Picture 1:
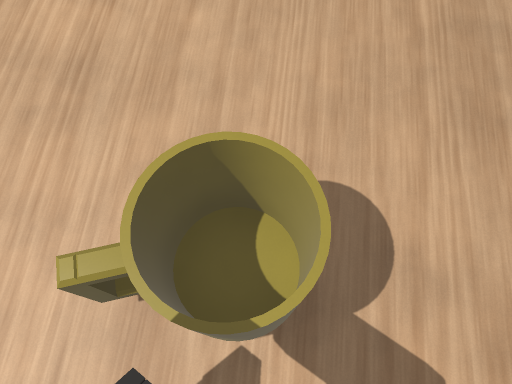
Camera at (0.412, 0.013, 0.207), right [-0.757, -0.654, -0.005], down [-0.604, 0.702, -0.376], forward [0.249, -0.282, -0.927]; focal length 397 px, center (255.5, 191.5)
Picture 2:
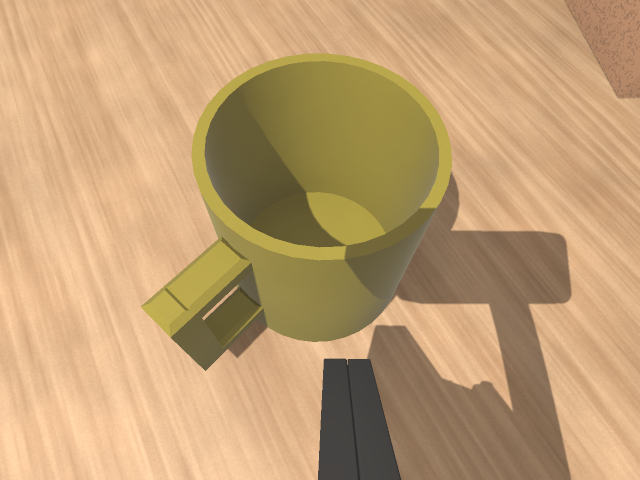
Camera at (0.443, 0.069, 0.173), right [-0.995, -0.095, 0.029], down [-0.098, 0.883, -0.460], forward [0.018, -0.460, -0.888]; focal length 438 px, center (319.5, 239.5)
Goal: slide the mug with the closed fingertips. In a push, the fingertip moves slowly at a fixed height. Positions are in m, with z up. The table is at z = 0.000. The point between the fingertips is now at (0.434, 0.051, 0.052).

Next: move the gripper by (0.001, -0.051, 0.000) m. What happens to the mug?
It slides, and turns counterclockwise by about 20° (seen from above).
